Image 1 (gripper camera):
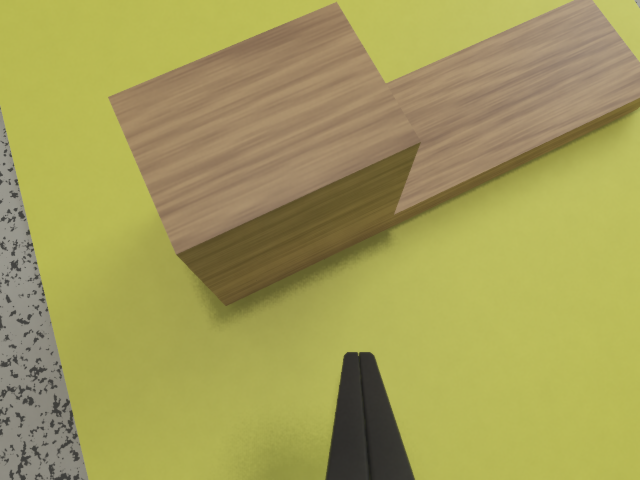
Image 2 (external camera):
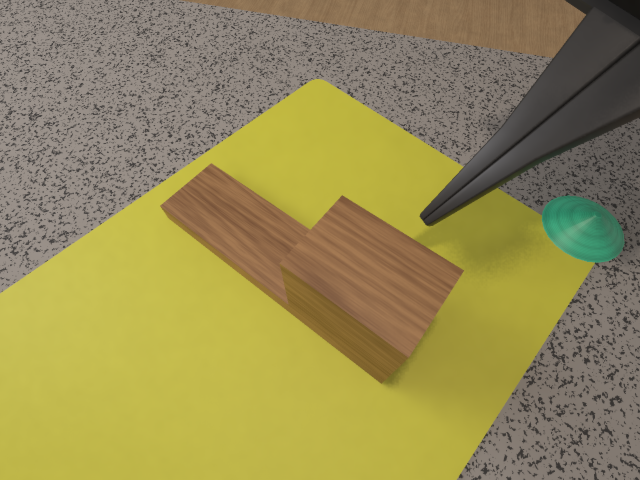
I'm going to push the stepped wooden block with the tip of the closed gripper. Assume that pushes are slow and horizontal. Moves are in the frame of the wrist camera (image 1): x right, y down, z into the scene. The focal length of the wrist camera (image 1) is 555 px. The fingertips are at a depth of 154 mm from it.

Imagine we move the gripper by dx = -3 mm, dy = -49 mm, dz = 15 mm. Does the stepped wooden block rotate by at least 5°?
No

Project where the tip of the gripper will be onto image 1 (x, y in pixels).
(344, 188)

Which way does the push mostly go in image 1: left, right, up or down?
up

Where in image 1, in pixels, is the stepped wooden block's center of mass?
(340, 154)

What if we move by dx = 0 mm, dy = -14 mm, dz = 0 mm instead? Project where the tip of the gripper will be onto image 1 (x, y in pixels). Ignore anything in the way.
(358, 310)

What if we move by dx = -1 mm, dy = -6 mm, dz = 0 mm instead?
(354, 336)
